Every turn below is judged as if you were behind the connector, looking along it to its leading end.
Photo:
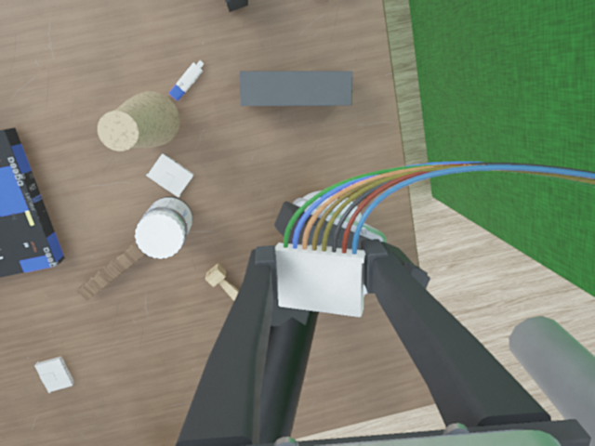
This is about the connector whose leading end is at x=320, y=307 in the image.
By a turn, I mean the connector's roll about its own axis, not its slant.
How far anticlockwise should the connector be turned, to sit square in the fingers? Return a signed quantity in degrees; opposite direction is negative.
21

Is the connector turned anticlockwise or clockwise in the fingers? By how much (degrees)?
clockwise, 21 deg
